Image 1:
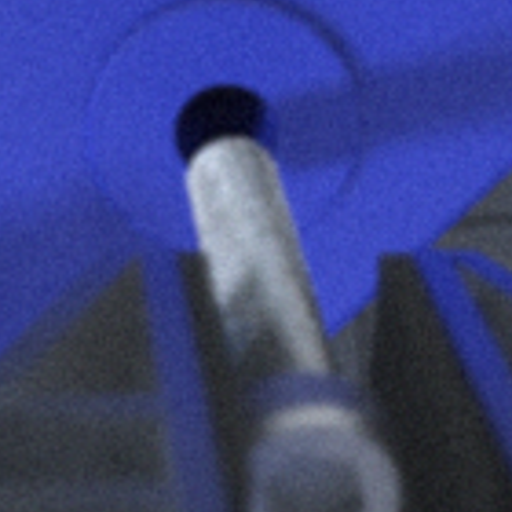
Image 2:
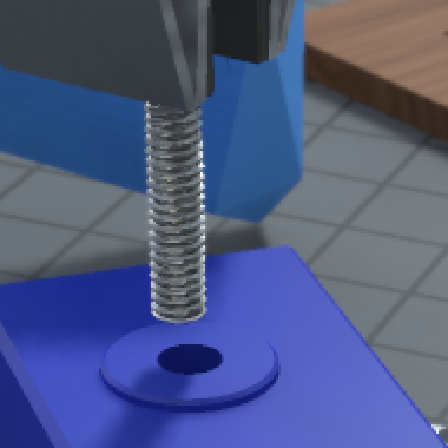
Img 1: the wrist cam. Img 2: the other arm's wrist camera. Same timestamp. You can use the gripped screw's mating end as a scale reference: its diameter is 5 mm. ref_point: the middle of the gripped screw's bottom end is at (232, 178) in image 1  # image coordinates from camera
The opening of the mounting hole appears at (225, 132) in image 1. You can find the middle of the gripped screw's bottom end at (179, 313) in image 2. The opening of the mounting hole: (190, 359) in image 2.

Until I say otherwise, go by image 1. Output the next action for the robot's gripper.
Shift the gripped screw 1.0 mm closer to the camera. Then guide it straight in.
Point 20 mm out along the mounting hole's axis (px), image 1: (264, 282)
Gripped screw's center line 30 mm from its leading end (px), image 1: (302, 450)
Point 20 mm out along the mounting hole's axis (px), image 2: (184, 155)
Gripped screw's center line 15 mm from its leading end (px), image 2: (174, 159)
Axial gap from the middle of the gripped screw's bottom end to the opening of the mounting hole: 4.4 mm
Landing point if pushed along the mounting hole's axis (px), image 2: (180, 356)
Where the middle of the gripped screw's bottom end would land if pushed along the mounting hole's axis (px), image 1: (225, 148)
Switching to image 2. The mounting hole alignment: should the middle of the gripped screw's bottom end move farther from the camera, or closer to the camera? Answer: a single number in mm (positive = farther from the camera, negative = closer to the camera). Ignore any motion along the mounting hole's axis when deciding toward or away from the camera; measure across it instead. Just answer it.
-0.5
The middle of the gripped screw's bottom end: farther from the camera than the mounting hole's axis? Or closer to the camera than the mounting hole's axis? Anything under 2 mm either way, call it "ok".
ok
